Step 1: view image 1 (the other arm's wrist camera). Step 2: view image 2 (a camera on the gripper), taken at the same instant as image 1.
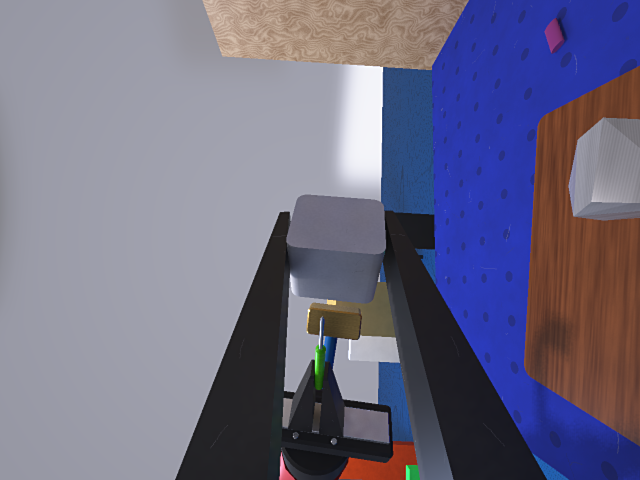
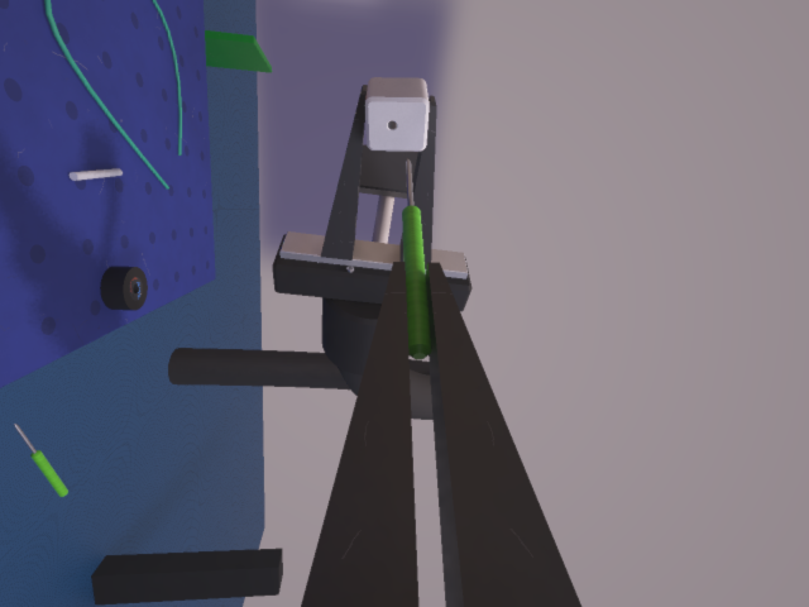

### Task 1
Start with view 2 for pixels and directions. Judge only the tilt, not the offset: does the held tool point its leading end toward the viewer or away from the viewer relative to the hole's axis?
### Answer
Toward
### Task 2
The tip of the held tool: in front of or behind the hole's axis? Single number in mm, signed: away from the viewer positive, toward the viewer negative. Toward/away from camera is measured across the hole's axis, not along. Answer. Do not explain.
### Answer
-4.6
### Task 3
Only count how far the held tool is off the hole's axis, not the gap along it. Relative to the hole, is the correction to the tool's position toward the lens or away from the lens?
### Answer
Away from the lens
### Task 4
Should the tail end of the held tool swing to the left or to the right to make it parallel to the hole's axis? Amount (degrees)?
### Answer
Left, 1°
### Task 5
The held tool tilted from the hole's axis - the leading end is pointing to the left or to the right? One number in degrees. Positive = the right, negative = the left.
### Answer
-1
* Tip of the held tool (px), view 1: (322, 316)
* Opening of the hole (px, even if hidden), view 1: (340, 273)
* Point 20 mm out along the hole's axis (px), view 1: (337, 301)
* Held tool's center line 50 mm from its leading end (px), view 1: (320, 359)
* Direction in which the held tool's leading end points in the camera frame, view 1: [0.01, -0.72, -0.69]
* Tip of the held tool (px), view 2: (408, 159)
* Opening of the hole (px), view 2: (392, 125)
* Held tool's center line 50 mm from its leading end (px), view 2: (412, 240)
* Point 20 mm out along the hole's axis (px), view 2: (391, 144)
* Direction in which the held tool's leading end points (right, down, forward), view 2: [-0.01, -0.76, 0.65]
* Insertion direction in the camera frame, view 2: [0.00, -0.74, 0.68]
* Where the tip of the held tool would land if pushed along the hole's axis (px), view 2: (406, 115)
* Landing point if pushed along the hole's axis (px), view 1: (324, 262)
